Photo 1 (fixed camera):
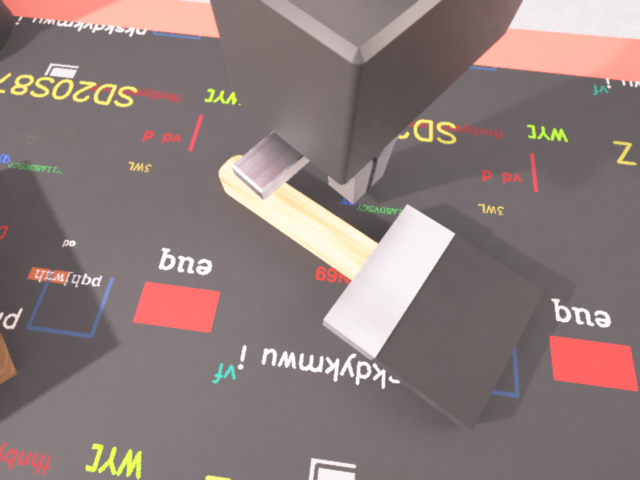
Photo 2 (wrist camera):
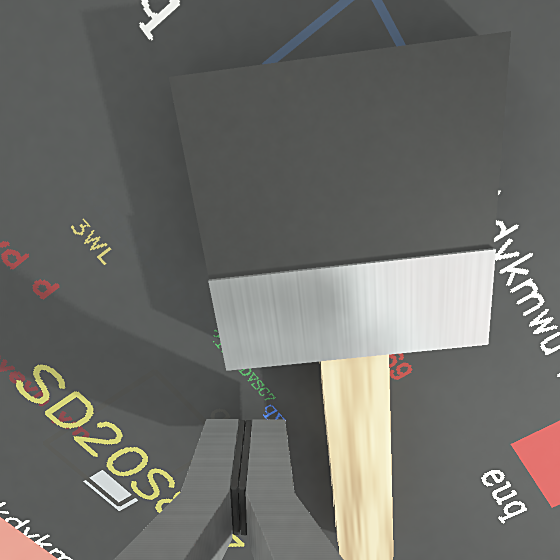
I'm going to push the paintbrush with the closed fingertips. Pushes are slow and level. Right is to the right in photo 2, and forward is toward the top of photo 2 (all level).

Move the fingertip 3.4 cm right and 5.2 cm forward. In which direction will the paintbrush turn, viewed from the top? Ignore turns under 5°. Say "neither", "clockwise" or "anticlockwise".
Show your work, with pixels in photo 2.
The push goes from [246, 441] to [372, 283].
In photo 2, it goes mostly up.
The center of mass is at [349, 308].
The push's line passes through the center of mass.
Pushing up, through the center of mass, slides it with almost no turn.
Answer: neither

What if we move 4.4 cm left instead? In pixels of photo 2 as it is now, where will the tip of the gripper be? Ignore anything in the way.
[100, 441]
